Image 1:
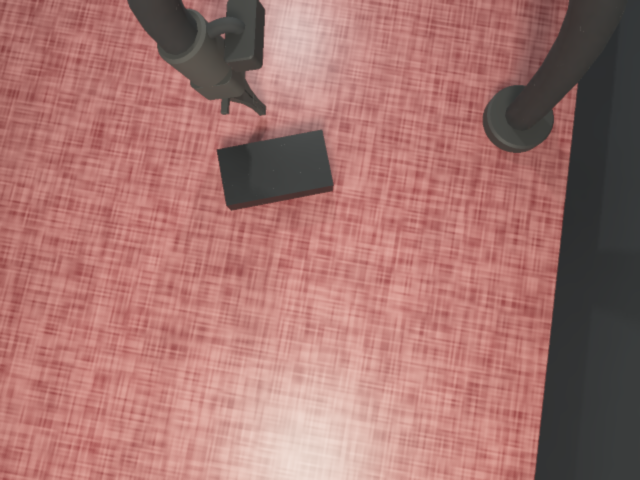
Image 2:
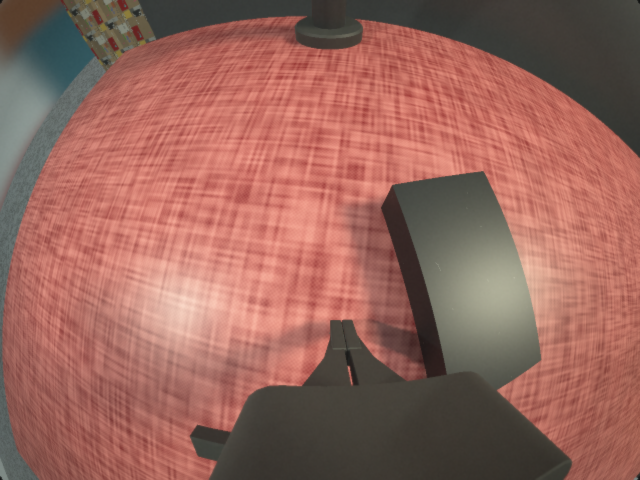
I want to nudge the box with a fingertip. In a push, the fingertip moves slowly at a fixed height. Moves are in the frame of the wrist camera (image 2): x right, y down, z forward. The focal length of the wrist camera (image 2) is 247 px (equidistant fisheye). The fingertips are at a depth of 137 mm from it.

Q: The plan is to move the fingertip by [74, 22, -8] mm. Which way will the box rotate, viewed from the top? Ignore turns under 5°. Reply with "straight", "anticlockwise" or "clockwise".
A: anticlockwise
